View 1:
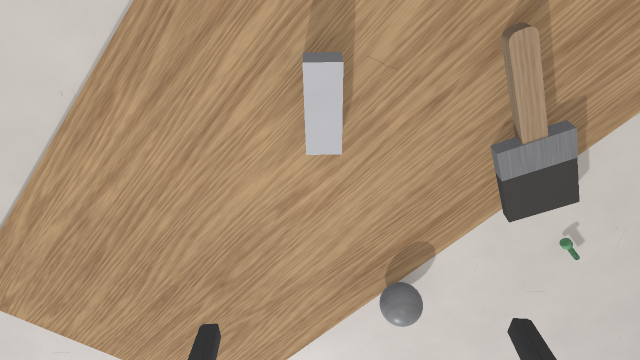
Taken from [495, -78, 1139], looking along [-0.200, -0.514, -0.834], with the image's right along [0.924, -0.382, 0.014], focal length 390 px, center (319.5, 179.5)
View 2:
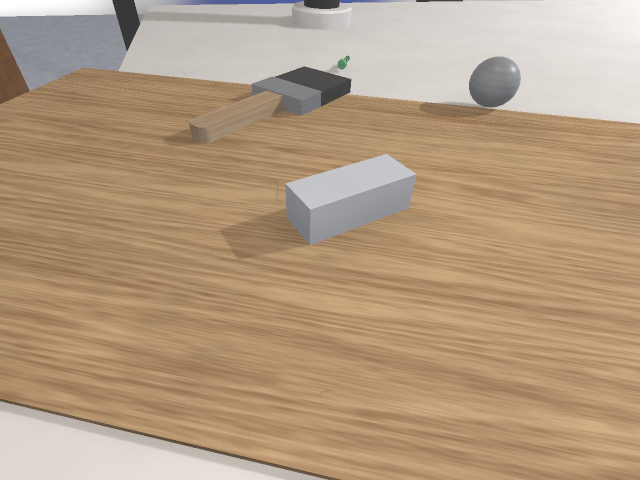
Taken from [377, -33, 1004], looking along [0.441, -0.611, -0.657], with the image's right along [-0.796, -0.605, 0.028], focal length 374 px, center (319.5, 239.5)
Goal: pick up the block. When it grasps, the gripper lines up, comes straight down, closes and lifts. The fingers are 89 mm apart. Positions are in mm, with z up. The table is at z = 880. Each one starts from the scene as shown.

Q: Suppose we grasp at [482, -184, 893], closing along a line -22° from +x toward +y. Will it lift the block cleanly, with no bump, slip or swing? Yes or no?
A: Yes

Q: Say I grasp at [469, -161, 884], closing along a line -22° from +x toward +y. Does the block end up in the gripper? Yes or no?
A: Yes

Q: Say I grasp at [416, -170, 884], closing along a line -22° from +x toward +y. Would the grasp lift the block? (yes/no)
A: no
